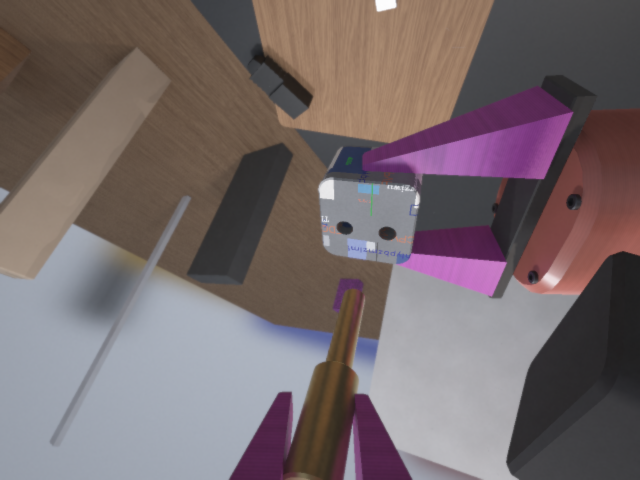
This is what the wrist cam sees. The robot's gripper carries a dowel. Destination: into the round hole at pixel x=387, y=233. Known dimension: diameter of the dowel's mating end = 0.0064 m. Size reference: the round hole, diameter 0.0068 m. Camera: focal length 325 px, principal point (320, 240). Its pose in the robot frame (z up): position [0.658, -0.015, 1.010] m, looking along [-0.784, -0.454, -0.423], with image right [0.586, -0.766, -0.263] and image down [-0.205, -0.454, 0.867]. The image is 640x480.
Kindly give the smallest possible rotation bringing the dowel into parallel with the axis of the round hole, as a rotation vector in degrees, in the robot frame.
[6, -9, 1]

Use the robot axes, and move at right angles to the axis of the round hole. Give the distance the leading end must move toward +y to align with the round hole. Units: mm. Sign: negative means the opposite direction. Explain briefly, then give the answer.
Move to the right ≈ 5.8 mm, along [0.65, -0.76, 0.02]
Move away from the viewer ≈ 4.1 mm, along [-0.71, -0.60, 0.35]
y: 5.8 × -0.76 + 4.1 × -0.6 = -6.9 mm
Answer: -6.9

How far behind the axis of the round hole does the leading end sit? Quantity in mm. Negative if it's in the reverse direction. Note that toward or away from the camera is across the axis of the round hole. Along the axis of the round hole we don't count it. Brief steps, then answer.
Leading end at (354, 295), round hole at (387, 233)
Gap along the axis ≈ 35.9 mm
Pushed straight in, it lands at (374, 222)
Its miss has a component of 8.4 px toward the viewer
Scale that way ≈ 2.04 px/mm
Offset = 8.4 / 2.04 = 4.1 mm
Answer: -4.1

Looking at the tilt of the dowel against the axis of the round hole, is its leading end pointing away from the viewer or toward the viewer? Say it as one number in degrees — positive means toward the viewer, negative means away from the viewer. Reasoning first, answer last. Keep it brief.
Leading end at (354, 295)
30 mm back along its center line: (334, 383)
If it were straight, that would be at (328, 395)
The difference has a component of 10.6 px toward the viewer
At about 1.85 px/mm, that's 10.6 / 1.85 = 5.7 mm
Its tail end leans asin(5.7 / 30) = 11° that way, so its leading end points away from the viewer
Answer: -11

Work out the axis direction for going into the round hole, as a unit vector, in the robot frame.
[-0.26, -0.24, -0.94]

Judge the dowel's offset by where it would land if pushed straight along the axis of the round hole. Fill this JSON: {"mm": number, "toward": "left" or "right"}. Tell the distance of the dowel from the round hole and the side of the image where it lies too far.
{"mm": 5.8, "toward": "left"}
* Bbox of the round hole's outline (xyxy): [378, 226, 396, 240]
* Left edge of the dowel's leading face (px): (346, 293)
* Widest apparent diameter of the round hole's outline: 18 px
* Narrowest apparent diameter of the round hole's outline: 14 px
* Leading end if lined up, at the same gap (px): (371, 308)
